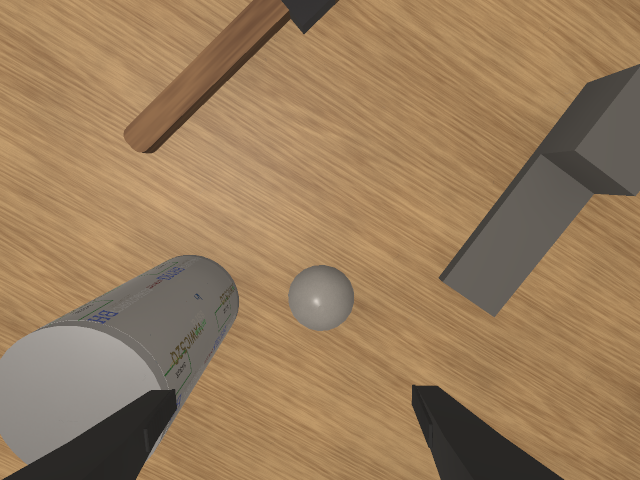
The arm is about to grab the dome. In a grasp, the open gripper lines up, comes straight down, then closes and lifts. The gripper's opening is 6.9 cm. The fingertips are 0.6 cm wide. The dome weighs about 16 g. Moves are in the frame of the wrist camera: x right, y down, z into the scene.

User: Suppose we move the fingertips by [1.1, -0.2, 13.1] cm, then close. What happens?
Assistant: It slips out of the fingers as they lift.

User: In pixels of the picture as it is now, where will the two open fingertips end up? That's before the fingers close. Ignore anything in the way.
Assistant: [272, 308] and [377, 306]

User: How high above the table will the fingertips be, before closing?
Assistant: 1.9 cm

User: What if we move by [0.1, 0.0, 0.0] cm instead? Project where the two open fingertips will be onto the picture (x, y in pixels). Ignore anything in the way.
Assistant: [178, 398] and [413, 394]

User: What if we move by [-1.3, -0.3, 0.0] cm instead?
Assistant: [133, 389] and [368, 385]

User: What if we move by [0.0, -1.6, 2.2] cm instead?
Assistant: [200, 326] and [396, 322]

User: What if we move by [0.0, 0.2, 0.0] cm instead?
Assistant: [176, 405] and [411, 401]

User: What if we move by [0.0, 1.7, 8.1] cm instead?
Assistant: [238, 362] and [371, 360]
